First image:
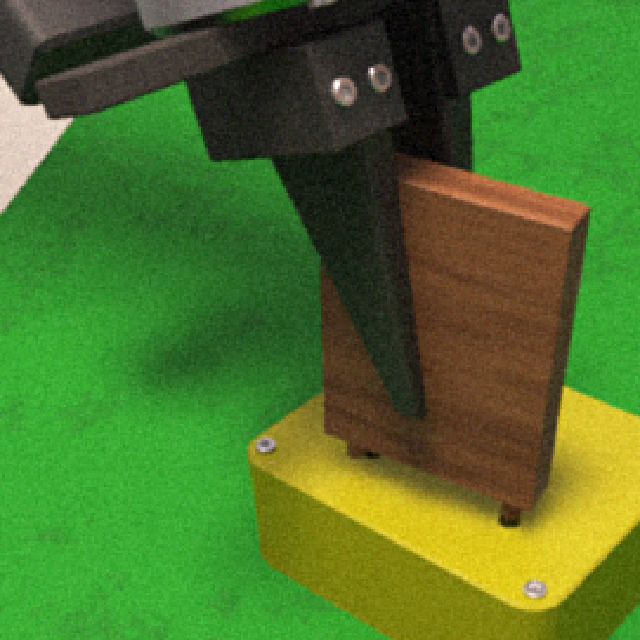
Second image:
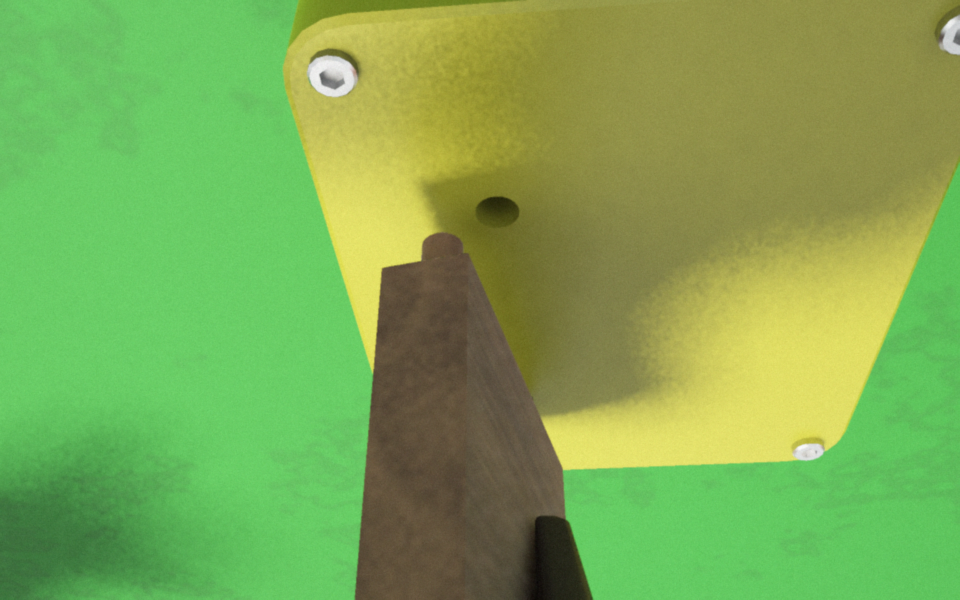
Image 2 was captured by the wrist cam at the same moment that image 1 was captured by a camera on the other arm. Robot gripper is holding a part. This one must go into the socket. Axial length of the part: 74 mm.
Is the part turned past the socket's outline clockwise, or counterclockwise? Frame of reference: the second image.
counterclockwise
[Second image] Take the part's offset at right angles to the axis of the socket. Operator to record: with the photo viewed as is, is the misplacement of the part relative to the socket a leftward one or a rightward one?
Leftward
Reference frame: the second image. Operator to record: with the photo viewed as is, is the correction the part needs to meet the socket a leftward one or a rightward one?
Rightward
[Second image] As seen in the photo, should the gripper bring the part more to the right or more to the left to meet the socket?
It should bring it more to the right.
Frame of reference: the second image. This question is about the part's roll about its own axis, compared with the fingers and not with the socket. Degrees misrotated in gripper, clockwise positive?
-15.1°
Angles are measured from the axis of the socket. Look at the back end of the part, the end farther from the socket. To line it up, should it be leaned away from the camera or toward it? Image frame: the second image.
Toward it
